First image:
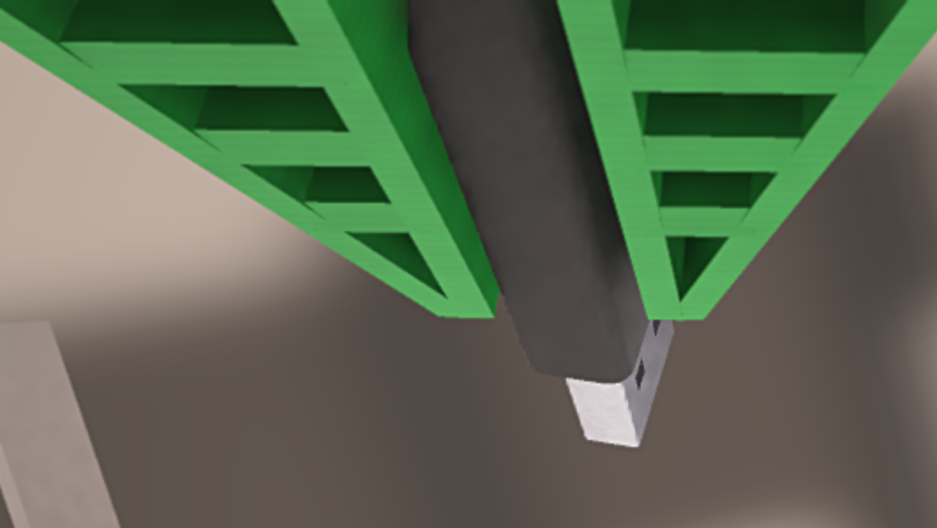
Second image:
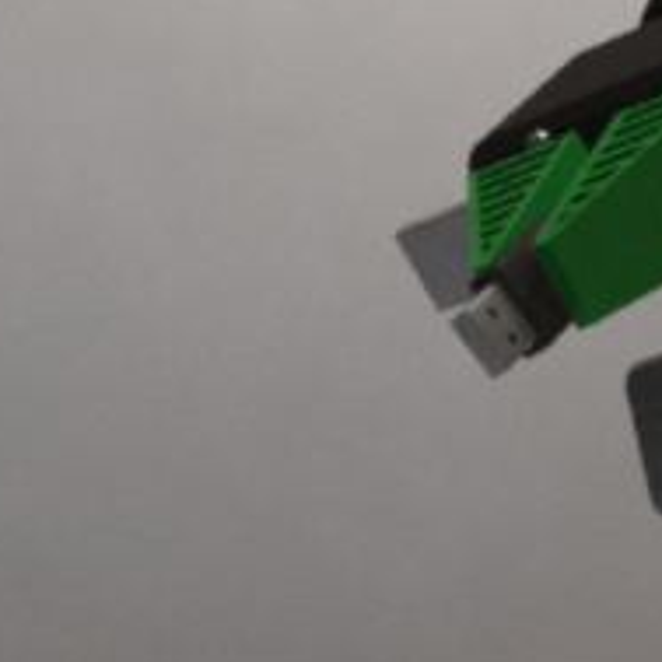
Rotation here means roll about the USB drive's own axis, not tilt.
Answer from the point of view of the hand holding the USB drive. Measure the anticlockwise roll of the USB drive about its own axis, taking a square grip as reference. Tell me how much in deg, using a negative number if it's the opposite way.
-10
